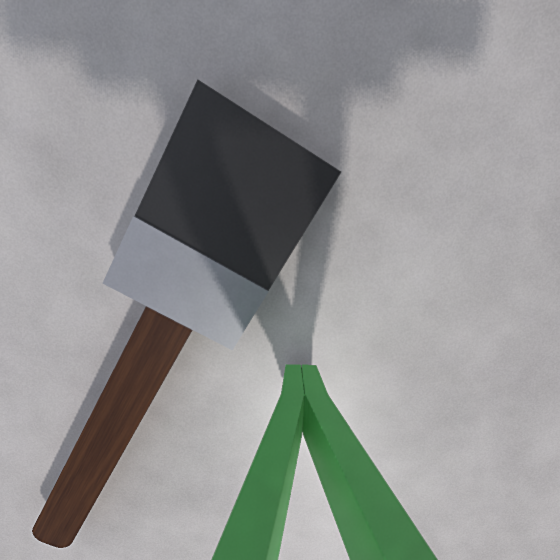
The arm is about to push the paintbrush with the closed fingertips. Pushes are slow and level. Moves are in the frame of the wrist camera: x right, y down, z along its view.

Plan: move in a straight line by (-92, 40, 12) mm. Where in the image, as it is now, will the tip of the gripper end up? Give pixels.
(81, 468)

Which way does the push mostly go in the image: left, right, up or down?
left

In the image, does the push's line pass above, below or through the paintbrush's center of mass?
Below it

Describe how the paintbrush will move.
It slides, and turns clockwise by about 10° (seen from above).

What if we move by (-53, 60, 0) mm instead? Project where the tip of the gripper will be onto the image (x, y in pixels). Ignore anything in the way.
(164, 538)

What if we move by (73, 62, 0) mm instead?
(486, 541)

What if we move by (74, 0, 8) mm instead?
(476, 378)
